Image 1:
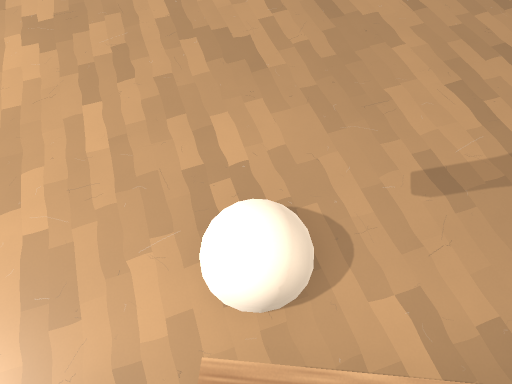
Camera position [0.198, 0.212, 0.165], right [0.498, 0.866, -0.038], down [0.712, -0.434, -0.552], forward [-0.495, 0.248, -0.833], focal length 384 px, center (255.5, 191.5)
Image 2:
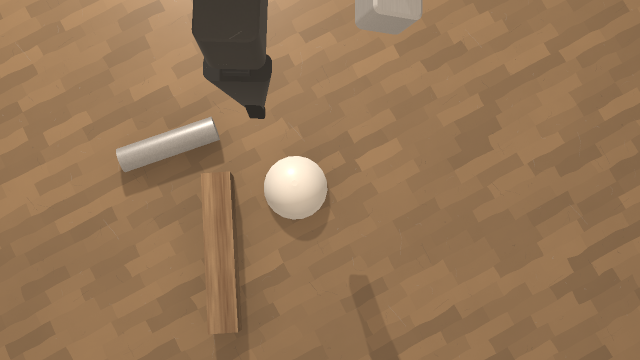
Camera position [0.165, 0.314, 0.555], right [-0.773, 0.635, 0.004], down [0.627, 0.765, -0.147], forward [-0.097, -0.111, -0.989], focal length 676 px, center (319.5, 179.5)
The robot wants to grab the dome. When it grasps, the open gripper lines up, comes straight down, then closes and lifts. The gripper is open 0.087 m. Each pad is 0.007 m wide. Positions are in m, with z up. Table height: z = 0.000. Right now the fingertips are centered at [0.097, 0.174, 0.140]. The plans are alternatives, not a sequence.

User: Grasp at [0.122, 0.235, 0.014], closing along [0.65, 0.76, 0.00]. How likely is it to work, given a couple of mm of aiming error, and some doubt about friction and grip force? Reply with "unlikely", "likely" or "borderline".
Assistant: borderline

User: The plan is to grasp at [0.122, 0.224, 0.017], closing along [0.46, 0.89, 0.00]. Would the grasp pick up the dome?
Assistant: No

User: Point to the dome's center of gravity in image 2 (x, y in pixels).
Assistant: [295, 186]

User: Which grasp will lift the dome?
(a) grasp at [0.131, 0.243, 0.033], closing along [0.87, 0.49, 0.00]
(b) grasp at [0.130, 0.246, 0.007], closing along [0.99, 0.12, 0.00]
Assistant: (b)
